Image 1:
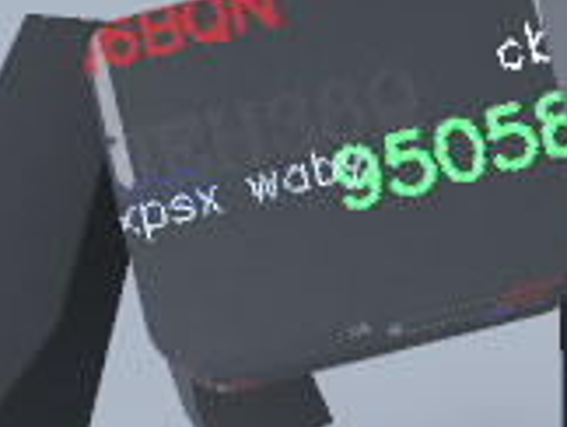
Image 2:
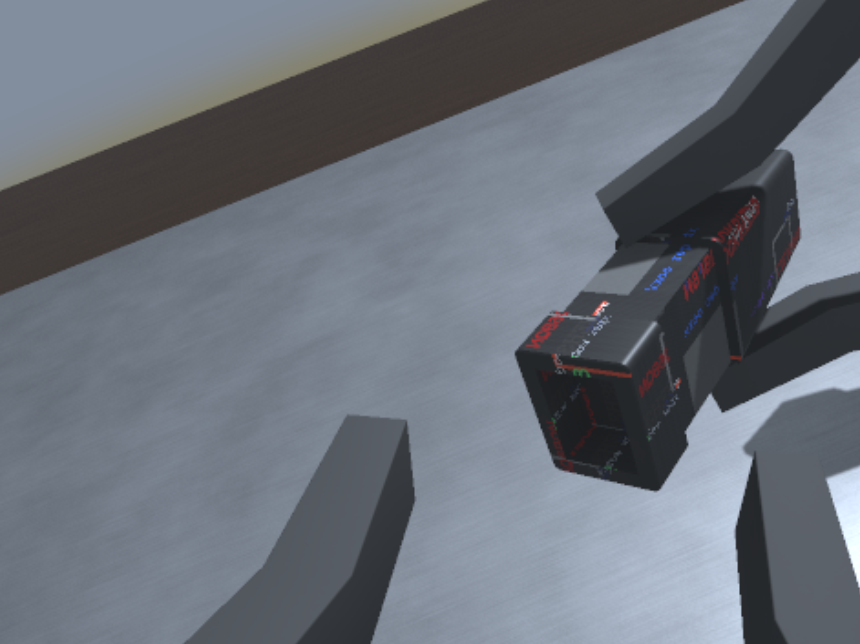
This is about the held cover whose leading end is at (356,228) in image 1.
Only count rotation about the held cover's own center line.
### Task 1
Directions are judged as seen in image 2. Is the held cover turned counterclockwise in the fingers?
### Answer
No
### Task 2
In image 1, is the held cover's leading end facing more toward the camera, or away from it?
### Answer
Away
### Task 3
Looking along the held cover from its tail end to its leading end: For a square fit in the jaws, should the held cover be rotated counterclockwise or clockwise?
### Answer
Clockwise
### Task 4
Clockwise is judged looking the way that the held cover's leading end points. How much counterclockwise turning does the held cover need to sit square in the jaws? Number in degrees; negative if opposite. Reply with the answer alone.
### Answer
-20
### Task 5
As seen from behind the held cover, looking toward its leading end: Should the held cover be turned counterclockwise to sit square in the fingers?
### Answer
No
